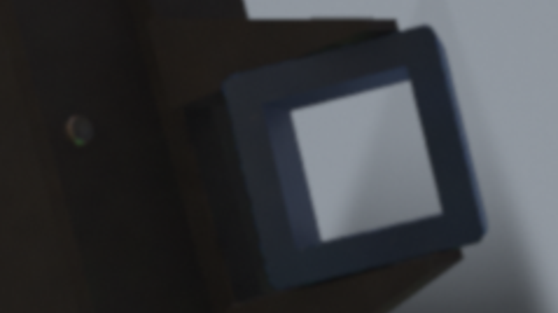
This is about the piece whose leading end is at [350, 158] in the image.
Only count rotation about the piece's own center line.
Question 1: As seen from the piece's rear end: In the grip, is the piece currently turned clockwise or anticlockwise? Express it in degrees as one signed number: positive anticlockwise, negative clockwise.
2

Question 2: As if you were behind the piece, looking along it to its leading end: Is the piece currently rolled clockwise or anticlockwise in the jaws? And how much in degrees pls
2 degrees anticlockwise

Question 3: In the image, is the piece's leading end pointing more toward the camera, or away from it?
toward
